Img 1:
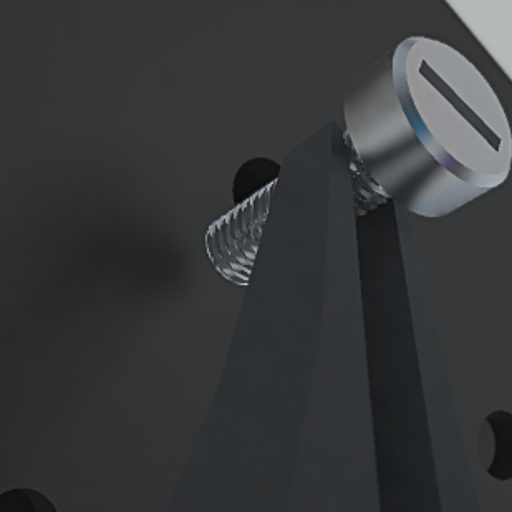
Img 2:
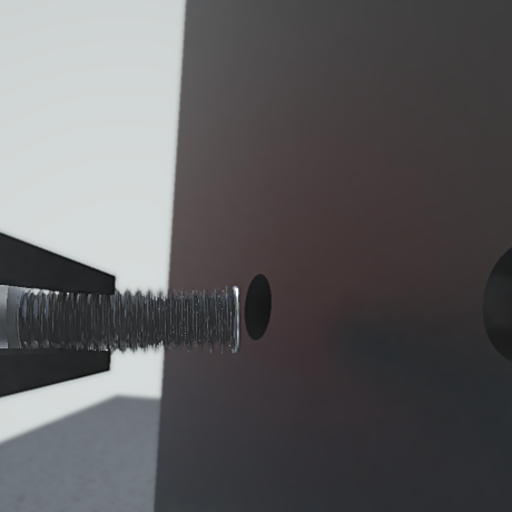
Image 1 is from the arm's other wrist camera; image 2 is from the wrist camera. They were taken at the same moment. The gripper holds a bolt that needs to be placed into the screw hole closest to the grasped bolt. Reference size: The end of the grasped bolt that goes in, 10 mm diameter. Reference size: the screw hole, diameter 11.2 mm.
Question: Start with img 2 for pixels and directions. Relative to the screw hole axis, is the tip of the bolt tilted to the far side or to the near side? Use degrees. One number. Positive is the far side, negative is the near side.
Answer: -18.8

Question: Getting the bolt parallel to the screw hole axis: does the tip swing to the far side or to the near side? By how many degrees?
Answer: 18.8 deg to the far side

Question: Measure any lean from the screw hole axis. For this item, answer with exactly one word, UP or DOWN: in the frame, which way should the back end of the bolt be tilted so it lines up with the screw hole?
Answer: UP

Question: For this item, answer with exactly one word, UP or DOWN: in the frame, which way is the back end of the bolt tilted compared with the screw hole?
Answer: DOWN

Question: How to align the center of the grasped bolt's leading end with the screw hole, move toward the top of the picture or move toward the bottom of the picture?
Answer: Up

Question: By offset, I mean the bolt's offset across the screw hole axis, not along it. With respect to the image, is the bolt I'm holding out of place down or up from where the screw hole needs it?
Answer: down

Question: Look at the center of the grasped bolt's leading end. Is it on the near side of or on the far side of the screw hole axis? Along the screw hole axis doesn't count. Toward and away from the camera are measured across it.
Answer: Near side

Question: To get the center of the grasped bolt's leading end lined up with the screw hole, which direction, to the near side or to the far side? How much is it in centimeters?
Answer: 1.6 cm to the far side

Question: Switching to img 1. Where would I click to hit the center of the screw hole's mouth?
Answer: (264, 194)

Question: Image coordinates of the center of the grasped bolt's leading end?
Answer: (231, 253)

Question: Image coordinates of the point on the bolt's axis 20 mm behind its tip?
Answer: (334, 187)

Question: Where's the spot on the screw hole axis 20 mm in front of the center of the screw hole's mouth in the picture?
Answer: (348, 169)

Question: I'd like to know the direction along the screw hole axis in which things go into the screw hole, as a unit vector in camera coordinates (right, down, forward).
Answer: [-0.52, 0.17, 0.84]

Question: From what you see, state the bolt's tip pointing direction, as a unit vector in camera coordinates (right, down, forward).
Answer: [-0.61, 0.44, 0.66]

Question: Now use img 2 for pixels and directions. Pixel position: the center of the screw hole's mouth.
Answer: (257, 307)

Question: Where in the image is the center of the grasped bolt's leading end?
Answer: (238, 319)

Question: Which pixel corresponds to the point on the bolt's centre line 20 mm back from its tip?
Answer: (101, 321)

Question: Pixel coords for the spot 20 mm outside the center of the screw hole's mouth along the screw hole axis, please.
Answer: (142, 299)

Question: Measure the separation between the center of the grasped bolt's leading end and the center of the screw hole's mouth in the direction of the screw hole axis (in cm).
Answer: 1.0

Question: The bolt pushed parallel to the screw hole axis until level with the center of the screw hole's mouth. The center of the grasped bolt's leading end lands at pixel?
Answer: (300, 323)

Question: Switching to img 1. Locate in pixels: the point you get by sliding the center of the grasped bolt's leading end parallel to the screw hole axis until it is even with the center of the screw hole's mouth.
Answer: (195, 261)
